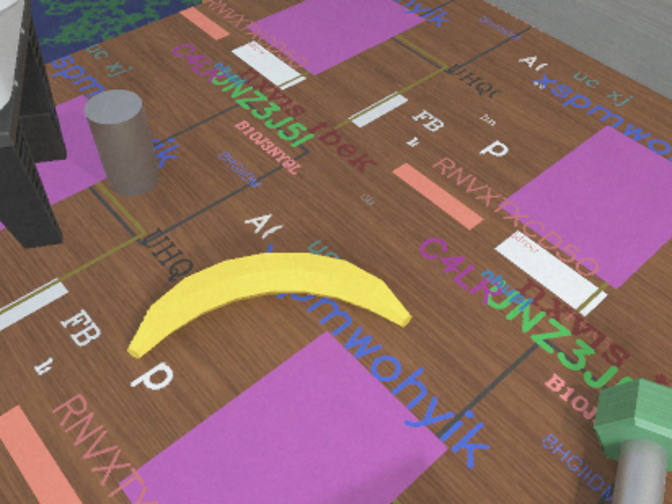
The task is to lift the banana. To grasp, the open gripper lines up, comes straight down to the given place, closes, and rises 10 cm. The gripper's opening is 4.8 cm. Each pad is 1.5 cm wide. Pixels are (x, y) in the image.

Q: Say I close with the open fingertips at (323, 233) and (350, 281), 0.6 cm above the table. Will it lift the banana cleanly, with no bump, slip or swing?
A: No.
